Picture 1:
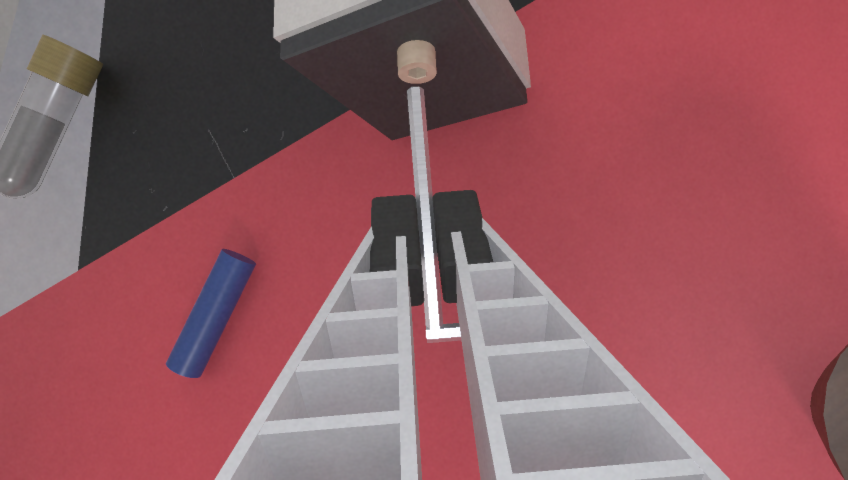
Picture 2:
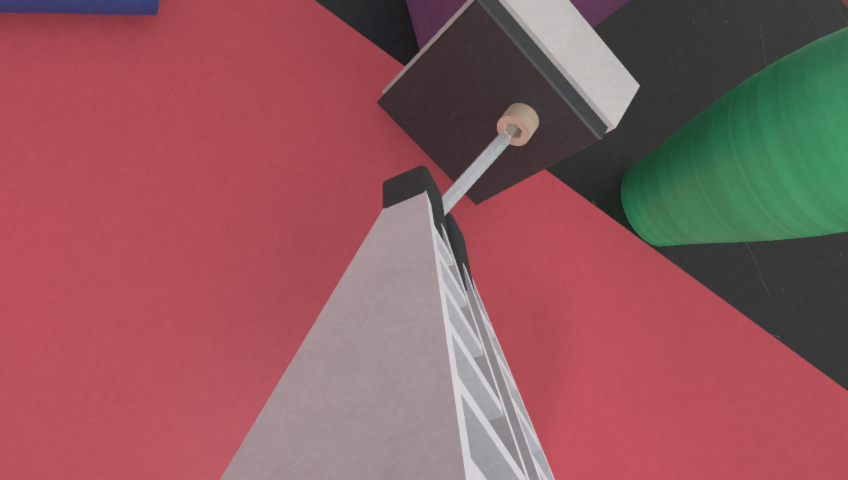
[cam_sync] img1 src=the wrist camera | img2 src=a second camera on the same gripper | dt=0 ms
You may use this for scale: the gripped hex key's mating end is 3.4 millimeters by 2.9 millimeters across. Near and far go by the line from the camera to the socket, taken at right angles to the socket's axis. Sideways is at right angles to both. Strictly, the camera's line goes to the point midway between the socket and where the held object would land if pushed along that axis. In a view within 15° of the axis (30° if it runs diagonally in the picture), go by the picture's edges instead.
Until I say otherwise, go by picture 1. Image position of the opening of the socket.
(417, 73)
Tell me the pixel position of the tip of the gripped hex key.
(415, 88)
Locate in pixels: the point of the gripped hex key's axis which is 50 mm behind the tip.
(435, 337)
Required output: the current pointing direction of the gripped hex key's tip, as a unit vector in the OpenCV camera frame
[-0.08, -0.99, 0.11]
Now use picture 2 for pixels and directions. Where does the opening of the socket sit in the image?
(512, 131)
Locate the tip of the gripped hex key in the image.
(504, 138)
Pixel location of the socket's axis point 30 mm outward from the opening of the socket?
(446, 221)
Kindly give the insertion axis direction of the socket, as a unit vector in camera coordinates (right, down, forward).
[0.51, -0.68, 0.53]
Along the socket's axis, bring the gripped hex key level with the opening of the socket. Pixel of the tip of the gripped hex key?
(511, 129)
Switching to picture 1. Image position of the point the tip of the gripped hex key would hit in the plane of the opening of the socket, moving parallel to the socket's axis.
(414, 74)
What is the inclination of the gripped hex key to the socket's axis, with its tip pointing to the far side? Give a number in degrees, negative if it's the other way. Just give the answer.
-9
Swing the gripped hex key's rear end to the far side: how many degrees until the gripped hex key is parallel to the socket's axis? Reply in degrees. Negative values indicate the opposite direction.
-9
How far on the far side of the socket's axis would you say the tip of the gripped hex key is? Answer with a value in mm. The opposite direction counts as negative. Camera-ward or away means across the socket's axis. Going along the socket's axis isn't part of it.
+0.2
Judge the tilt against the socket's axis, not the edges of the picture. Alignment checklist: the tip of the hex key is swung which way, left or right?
left
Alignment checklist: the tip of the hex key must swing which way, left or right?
right
